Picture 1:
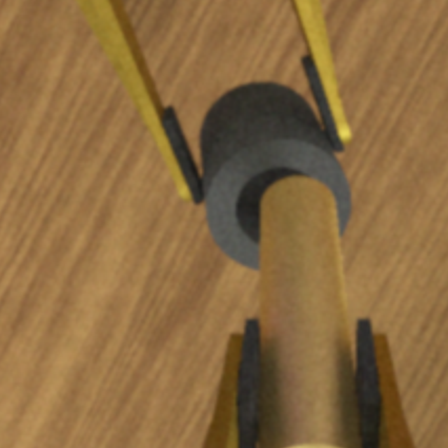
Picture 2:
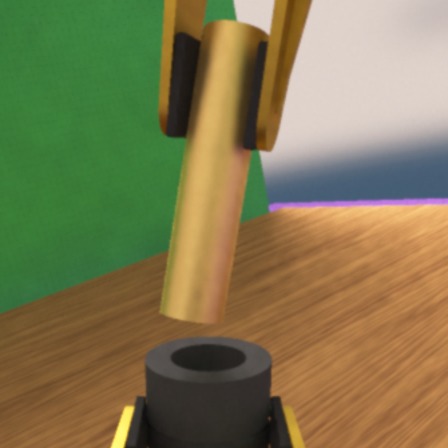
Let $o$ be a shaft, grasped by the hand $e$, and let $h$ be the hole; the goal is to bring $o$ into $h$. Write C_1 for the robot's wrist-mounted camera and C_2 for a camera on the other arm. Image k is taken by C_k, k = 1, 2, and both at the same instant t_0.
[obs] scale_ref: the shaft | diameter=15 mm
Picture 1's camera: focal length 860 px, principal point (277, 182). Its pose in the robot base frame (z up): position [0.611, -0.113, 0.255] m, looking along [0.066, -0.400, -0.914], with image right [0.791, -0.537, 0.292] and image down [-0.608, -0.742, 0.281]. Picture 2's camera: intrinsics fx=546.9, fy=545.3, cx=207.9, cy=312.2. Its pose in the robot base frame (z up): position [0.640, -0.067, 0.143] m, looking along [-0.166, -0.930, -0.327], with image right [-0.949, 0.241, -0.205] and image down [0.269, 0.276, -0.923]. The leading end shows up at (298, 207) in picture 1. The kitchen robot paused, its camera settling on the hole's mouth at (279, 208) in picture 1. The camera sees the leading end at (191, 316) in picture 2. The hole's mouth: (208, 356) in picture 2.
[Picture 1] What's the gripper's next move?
Swing the shaft's tail end 9 deg right and 9 deg closer to the camera, pivoting on its leading end. Shift the shaft 3.7 mm left and 4.9 mm farther from the camera. Then slide it straight in.
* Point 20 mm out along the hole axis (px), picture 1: (291, 252)
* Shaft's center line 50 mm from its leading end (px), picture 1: (308, 404)
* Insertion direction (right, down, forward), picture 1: [-0.12, -0.40, 0.91]
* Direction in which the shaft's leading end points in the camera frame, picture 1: [-0.01, -0.57, 0.82]
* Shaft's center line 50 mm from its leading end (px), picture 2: (226, 97)
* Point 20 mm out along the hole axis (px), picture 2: (208, 278)
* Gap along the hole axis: 12.0 mm
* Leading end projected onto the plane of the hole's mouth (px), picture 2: (191, 363)
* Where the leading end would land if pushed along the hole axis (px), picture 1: (290, 183)
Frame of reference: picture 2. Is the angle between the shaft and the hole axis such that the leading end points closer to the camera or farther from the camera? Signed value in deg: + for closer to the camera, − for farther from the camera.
8
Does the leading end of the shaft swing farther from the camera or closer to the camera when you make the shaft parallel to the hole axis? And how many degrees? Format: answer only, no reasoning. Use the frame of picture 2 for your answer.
Farther, 8 deg
